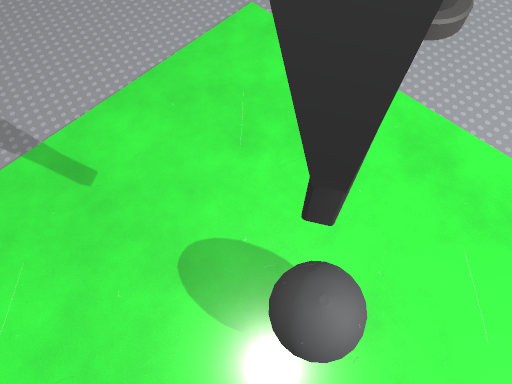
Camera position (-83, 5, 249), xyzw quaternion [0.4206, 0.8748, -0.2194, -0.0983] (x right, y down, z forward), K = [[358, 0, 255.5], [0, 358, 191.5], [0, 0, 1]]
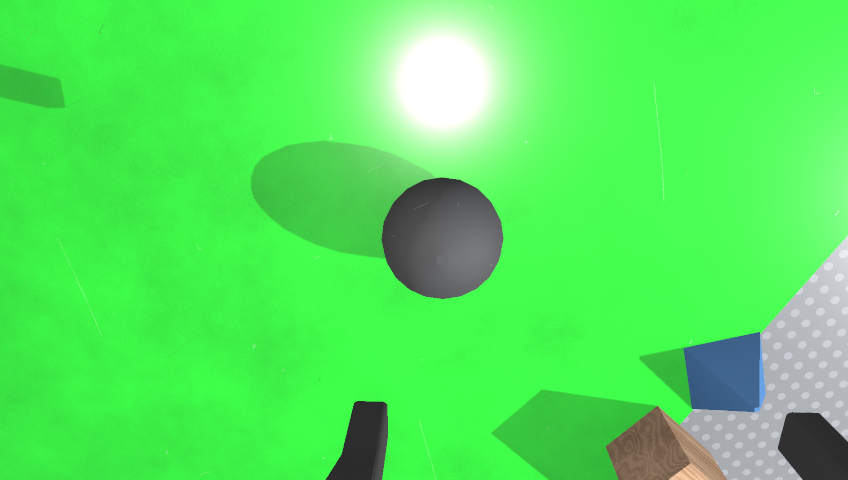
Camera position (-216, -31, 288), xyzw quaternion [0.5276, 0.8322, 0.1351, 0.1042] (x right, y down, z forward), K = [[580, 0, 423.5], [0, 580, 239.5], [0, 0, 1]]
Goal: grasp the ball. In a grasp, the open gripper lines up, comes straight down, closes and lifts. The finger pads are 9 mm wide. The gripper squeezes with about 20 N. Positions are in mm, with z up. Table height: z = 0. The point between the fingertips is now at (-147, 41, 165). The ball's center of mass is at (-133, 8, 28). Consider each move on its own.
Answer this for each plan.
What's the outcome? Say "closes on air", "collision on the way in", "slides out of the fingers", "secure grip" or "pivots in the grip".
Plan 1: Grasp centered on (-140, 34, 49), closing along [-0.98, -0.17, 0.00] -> closes on air
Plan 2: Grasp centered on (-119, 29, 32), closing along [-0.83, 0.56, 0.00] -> slides out of the fingers
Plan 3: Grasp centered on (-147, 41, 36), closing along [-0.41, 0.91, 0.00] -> collision on the way in
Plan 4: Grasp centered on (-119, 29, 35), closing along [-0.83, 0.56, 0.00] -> slides out of the fingers
